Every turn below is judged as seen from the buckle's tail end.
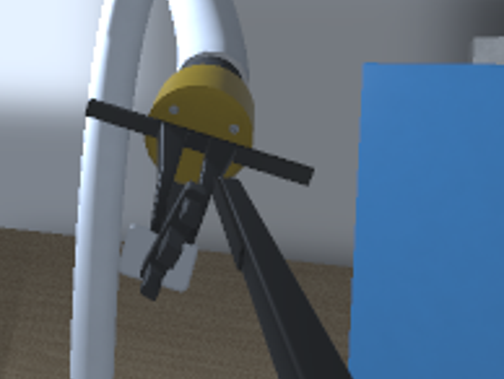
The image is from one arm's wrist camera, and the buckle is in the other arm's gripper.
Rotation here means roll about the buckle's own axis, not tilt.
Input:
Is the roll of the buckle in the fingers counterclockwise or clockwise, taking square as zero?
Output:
Counterclockwise
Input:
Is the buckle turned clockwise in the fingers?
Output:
No
